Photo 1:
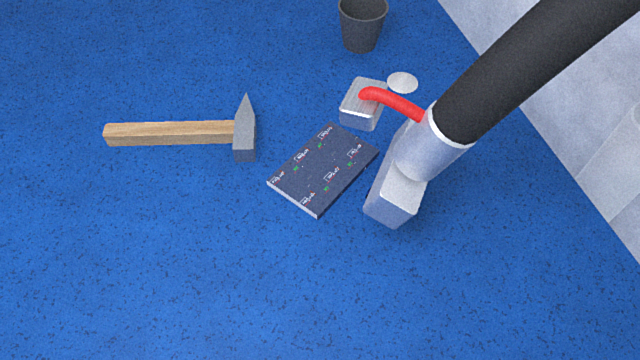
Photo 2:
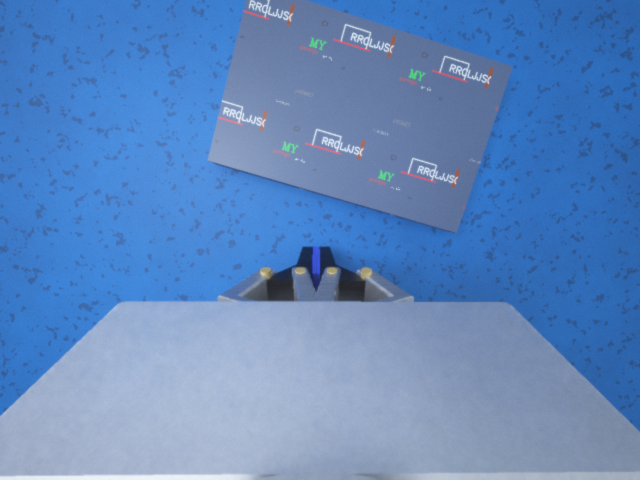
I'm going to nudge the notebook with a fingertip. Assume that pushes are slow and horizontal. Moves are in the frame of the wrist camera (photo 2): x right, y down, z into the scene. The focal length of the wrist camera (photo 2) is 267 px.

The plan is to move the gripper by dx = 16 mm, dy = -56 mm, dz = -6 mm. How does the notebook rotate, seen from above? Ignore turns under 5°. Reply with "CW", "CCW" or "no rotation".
no rotation

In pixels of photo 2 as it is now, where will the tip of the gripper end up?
[345, 161]

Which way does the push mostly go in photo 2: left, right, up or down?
up

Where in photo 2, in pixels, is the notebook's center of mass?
[356, 117]

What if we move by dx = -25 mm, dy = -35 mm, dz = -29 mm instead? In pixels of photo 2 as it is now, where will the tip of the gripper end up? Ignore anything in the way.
[260, 194]

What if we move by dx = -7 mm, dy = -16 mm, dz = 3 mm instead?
[303, 237]

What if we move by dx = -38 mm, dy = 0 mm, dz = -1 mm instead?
[247, 265]
